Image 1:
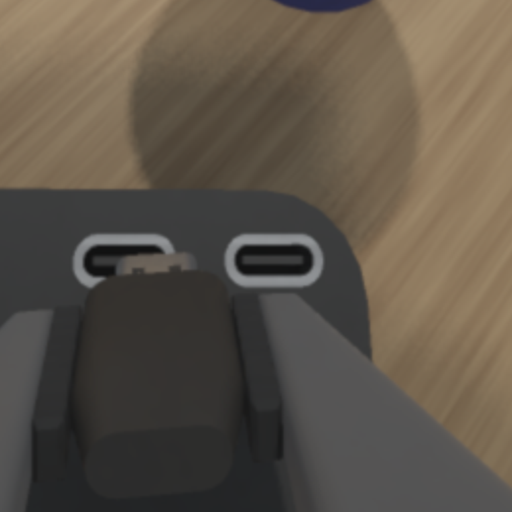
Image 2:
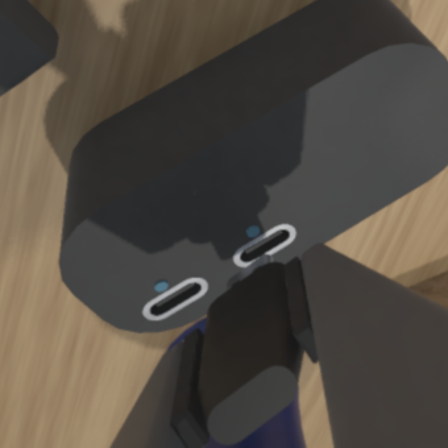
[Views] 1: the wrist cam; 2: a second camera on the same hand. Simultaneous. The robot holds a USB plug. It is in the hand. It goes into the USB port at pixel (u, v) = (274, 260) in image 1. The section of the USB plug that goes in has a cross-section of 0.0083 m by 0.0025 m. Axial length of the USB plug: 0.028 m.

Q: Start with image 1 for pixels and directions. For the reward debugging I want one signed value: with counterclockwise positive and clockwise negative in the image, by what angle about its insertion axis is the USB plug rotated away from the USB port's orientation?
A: 3.9°
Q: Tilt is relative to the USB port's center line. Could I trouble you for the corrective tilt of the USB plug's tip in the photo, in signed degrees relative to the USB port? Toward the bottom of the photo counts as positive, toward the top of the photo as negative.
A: +27.2°
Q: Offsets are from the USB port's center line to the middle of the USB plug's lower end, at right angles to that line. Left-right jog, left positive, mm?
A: -13.1 mm
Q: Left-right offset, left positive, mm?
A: 13.1 mm
